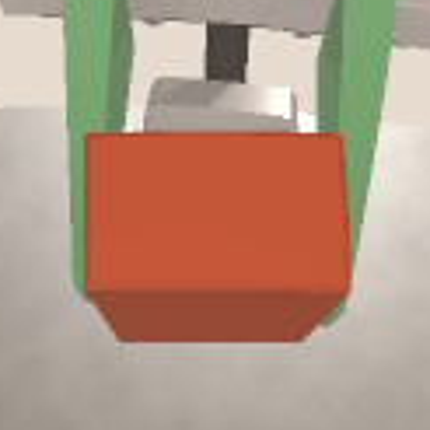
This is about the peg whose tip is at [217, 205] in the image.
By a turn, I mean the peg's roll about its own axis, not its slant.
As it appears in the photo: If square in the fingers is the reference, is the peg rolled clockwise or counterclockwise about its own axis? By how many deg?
5.6 deg counterclockwise

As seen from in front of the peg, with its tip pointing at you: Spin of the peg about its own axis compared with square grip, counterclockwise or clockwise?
Counterclockwise
